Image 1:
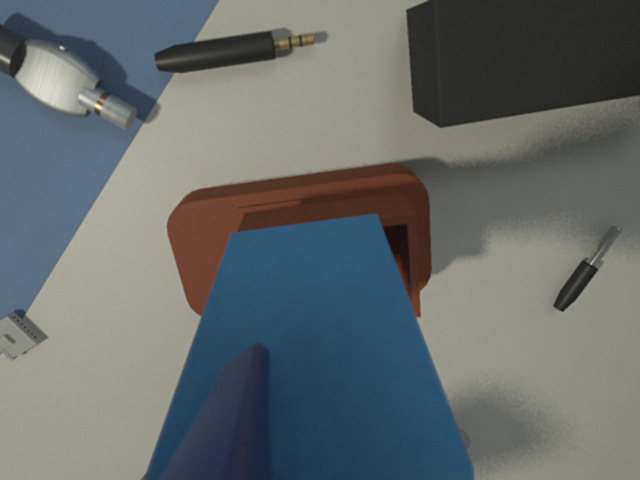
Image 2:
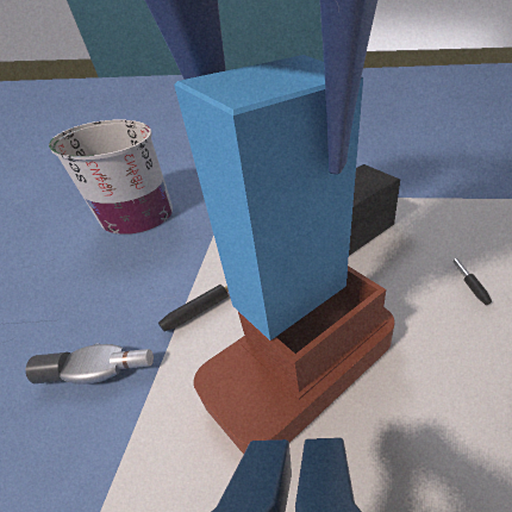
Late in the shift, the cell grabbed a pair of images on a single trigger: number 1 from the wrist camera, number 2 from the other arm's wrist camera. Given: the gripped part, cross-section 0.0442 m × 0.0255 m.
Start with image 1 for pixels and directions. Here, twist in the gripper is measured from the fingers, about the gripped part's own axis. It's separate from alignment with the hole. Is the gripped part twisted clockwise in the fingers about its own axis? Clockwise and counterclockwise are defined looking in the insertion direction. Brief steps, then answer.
Across its tip, its midline runs from (242, 267) to (376, 250)
Square in the fingers, that would run from (257, 293) to (365, 221)
So it's rolled about 29° clockwise
Answer: Yes

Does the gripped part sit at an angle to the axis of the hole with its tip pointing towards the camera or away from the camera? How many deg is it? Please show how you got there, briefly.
If it were straight, the gripped part would be seen about 25° from end-on
It's seen about 28° from end-on
Its rear end leans 28 - 25 = 3° away from the camera, so its tip points towards the camera
Answer: Towards, 3 degrees

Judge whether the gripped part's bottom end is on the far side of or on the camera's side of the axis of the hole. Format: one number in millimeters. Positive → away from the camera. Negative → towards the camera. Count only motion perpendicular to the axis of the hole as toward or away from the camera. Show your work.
Image 1: tip at (309, 259), hole at (331, 278)
Image 2: tip at (291, 296), hole at (314, 300)
Let g be the gap along the axis, d the offset away from image 1's camera, and s the offset to the right in image 1
s ≈ -6.9 mm
In image 1 it looks -6.9 mm out along the axis: 0.47 g + 0.88 d + 0.04 s = -6.9
In image 2 it looks 2.1 mm out along the axis: 0.69 g - 0.58 d + 0.42 s = 2.1
Solving: g = 0.6 mm, d = -7.9 mm
Answer: -7.9

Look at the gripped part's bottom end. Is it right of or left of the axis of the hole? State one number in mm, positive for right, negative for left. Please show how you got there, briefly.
Tip at (309, 259), hole at (331, 278)
Gap along the axis ≈ 0.8 mm
Pushed straight in, it lands at (309, 258)
Its miss has a component of 21.7 px left
Scale that way ≈ 3.13 px/mm
Offset = 21.7 / 3.13 = 6.9 mm
Answer: -6.9
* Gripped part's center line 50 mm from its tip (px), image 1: (311, 369)
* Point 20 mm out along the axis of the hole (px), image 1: (335, 312)
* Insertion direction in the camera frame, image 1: [-0.01, -0.40, 0.91]
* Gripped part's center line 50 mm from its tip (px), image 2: (283, 198)
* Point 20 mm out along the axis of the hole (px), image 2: (312, 266)
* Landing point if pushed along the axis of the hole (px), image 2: (291, 298)

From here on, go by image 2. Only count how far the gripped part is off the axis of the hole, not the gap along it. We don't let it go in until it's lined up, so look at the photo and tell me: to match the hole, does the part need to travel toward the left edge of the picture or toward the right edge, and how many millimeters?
Toward the right edge, 10.1 mm
